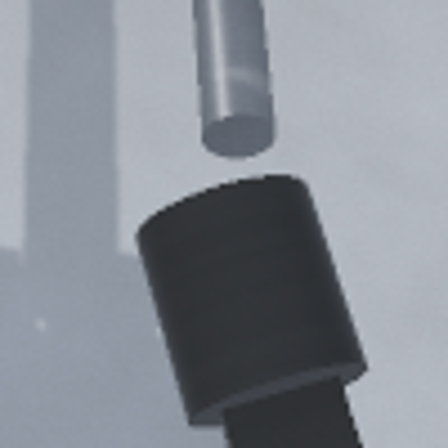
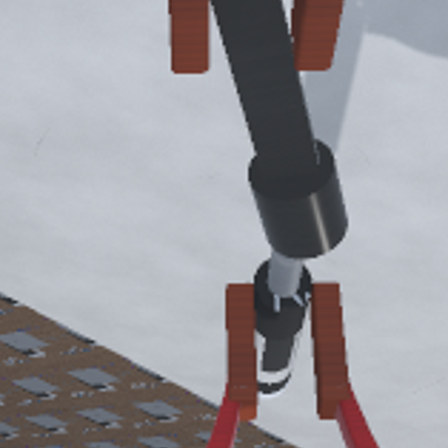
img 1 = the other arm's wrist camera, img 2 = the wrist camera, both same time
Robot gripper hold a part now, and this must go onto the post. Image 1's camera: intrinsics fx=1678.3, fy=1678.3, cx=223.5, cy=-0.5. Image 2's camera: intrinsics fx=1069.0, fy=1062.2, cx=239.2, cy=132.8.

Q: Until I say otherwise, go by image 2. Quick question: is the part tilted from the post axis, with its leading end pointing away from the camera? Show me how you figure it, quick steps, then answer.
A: Leading end at (306, 227)
50 mm back along its center line: (264, 67)
If it were straight, that would be at (329, 119)
The difference has a component of 47.2 px away from the camera
At about 4.36 px/mm, that's 47.2 / 4.36 = 10.8 mm
Its back end leans asin(10.8 / 50) = 12° that way, so its leading end points towards the camera
Answer: no
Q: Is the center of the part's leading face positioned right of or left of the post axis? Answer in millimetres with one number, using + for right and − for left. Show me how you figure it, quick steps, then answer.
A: Leading end at (306, 227), post at (291, 239)
Gap along the axis ≈ 10.8 mm
Pushed straight on, it lands at (302, 245)
Its miss has a component of 12.6 px right
Scale that way ≈ 4.18 px/mm
Offset = 12.6 / 4.18 = 3.0 mm
Answer: +3.0
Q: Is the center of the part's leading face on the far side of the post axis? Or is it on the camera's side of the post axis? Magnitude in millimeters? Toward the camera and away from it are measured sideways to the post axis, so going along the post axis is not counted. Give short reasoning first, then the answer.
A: Image 2: leading end at (306, 227), post at (291, 239)
Image 1: leading end at (221, 210), post at (239, 136)
Let g be the gap along the axis, d the offset away from image 2's camera, and s the offset to the right in image 2
s ≈ 3.0 mm
In image 2 it looks 3.5 mm out along the axis: 0.41 g + 0.91 d - 0.01 s = 3.5
In image 1 it looks 7.7 mm out along the axis: 0.81 g + 0.56 d - 0.18 s = 7.7
Solving: g = 10.9 mm, d = -1.0 mm
Answer: camera's side, 1.0 mm
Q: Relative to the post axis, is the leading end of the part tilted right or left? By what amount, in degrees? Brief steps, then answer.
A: Leading end at (306, 227)
50 mm back along its center line: (264, 67)
If it were straight, that would be at (329, 119)
The difference has a component of 74.6 px left
At about 5.16 px/mm, that's 74.6 / 5.16 = 14.5 mm
Its back end leans asin(14.5 / 50) = 17° that way, so its leading end points right
Answer: right, 17°
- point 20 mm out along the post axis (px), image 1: (252, 292)
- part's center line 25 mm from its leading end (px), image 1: (292, 440)
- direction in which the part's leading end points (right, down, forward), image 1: [-0.29, -0.88, 0.38]
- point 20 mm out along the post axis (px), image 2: (297, 203)
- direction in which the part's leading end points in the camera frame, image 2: [0.21, 0.70, 0.69]
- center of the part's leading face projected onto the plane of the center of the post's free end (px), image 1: (215, 129)
